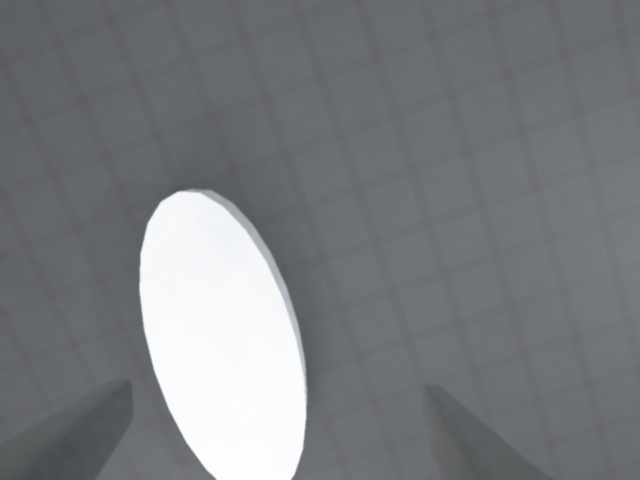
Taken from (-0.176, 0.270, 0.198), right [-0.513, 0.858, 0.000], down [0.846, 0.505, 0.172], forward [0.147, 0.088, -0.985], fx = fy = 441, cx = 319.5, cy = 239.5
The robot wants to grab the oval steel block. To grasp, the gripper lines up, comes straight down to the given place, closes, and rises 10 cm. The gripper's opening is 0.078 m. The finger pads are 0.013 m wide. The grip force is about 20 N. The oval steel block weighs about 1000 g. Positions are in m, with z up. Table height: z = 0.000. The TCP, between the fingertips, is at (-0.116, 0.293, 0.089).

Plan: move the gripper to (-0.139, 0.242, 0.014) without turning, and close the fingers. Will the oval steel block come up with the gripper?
No.

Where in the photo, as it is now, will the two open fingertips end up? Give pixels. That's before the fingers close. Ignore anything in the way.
(123, 204) and (309, 208)
